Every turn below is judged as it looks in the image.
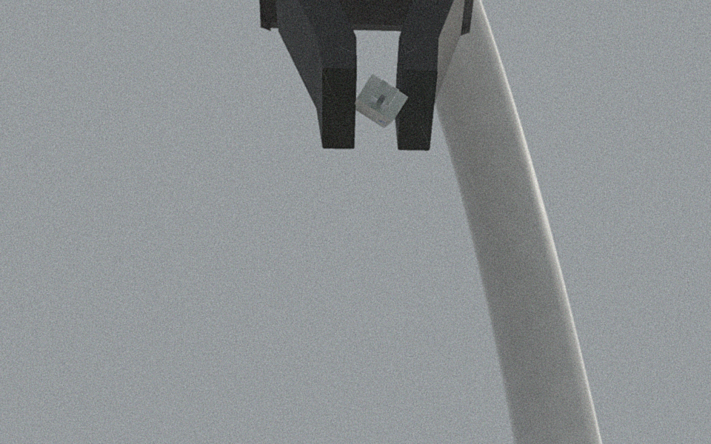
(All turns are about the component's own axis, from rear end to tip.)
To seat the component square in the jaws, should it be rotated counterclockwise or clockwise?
counterclockwise
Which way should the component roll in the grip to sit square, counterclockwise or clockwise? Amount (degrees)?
counterclockwise, 31°
